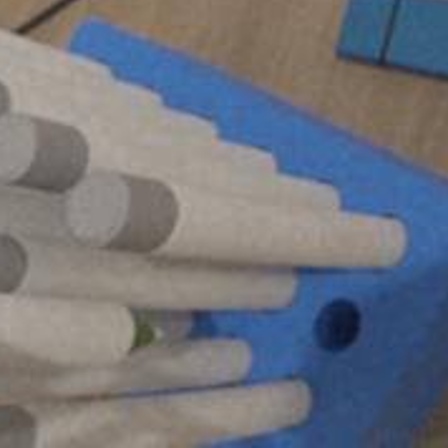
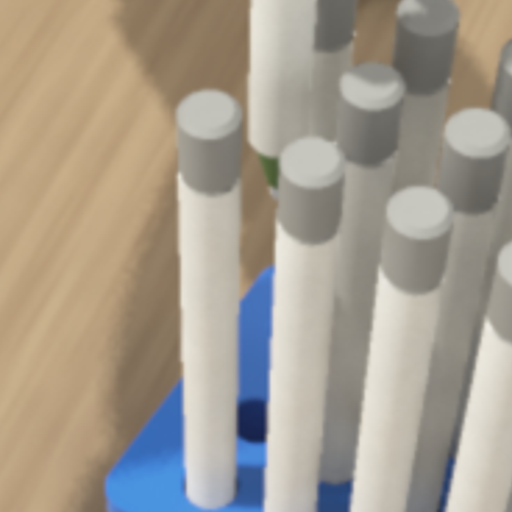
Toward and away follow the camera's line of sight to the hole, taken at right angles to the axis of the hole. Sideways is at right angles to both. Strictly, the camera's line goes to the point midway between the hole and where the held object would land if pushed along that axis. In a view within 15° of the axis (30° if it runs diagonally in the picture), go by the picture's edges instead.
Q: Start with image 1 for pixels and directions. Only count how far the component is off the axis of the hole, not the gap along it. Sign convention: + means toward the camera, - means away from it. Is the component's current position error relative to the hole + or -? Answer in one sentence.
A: The error is -.
